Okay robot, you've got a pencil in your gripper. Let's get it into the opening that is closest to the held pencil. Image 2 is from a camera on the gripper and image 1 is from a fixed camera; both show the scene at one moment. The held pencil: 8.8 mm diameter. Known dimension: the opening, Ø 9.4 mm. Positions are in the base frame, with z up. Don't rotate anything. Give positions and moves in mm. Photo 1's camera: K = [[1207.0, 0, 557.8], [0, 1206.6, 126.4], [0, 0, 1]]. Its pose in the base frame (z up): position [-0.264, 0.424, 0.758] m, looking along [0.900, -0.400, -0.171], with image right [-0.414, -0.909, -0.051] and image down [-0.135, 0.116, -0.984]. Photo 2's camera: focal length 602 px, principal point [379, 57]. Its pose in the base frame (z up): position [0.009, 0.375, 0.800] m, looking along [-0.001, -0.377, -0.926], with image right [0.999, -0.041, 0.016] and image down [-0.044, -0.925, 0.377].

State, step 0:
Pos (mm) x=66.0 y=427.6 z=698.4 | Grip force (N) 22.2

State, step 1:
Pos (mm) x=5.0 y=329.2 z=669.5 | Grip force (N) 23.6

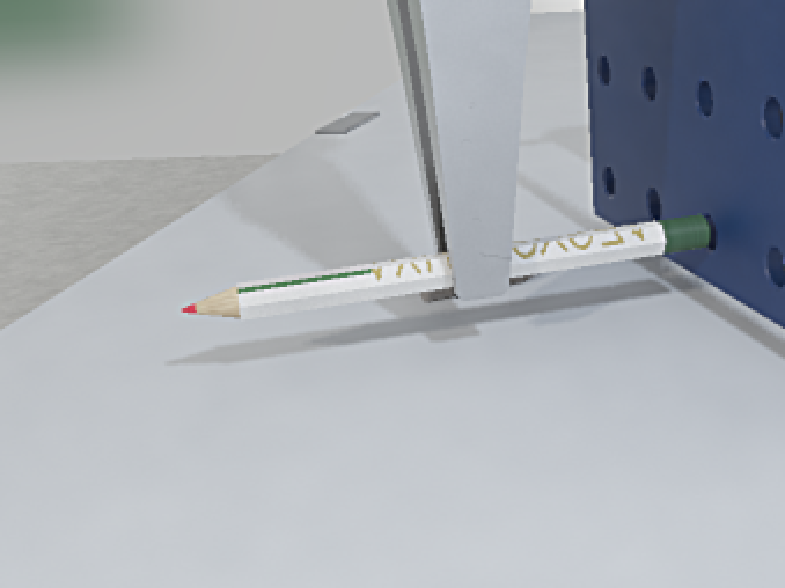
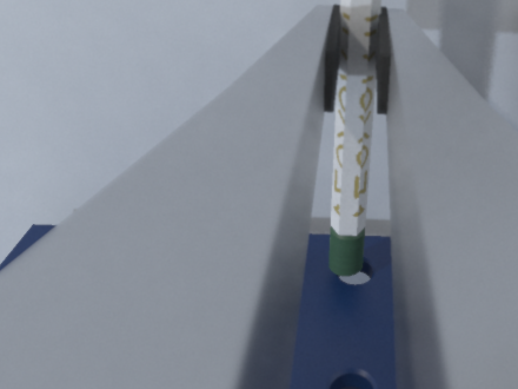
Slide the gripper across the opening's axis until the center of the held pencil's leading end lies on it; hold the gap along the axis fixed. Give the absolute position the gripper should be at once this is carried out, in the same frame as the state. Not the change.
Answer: x=7.5 y=329.0 z=668.0
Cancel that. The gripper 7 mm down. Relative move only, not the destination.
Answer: x=0.0 y=0.0 z=-7.0
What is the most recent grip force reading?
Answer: 23.6 N
